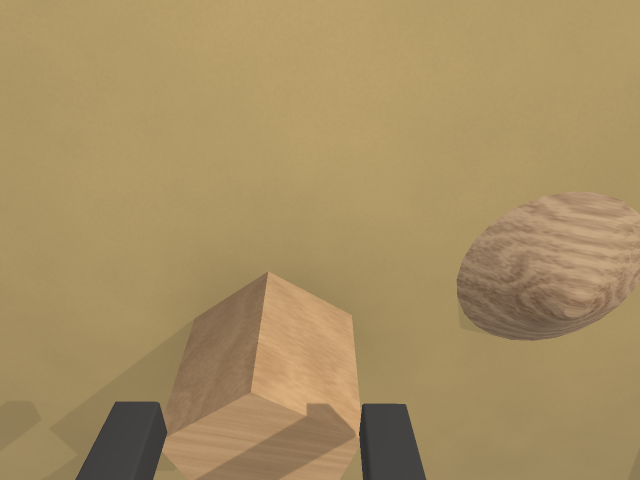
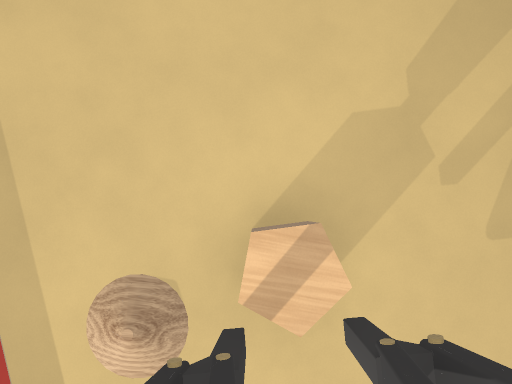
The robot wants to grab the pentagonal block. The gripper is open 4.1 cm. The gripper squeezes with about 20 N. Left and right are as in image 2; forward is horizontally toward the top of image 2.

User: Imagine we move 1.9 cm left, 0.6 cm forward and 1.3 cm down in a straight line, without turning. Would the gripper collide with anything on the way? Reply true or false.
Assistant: true
